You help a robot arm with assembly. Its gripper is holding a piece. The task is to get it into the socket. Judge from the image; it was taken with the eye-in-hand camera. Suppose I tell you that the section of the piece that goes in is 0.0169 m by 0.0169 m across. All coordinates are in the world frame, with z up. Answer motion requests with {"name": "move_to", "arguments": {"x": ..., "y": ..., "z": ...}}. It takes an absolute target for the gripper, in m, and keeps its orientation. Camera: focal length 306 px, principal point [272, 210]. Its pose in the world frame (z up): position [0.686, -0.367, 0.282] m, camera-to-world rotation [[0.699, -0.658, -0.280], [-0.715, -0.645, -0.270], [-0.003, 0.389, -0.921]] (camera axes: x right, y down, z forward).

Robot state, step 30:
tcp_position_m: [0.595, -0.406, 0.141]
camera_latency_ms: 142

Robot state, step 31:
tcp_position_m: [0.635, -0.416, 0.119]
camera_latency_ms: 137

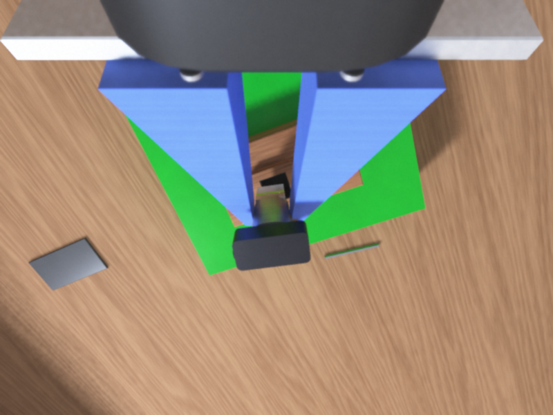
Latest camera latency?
137 ms
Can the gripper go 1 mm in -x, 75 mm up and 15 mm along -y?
{"name": "move_to", "arguments": {"x": 0.634, "y": -0.431, "z": 0.194}}
